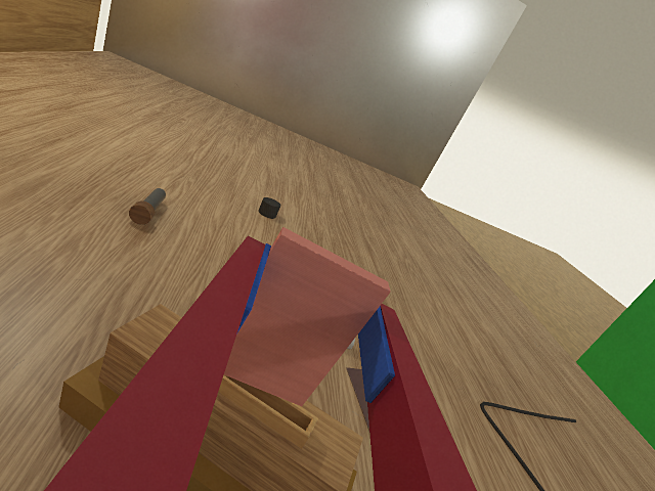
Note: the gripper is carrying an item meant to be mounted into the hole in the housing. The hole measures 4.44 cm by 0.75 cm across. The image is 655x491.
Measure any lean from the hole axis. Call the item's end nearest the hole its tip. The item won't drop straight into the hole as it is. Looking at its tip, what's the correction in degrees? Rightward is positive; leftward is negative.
+6°
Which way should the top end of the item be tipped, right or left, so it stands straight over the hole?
It should be tipped left.
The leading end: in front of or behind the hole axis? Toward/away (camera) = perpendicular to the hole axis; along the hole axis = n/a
In front
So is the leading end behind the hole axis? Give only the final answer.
No
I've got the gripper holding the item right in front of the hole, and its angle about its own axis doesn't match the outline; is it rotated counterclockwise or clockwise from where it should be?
It's rotated 21° counterclockwise from where it should be.
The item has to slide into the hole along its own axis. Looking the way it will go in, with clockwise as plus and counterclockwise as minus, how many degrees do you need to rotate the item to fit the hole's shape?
+21°
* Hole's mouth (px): (268, 396)
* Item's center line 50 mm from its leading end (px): (315, 292)
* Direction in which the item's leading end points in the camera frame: [-0.50, 0.78, 0.37]
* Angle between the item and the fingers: 90 degrees
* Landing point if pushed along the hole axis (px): (242, 408)
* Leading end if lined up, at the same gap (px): (282, 370)
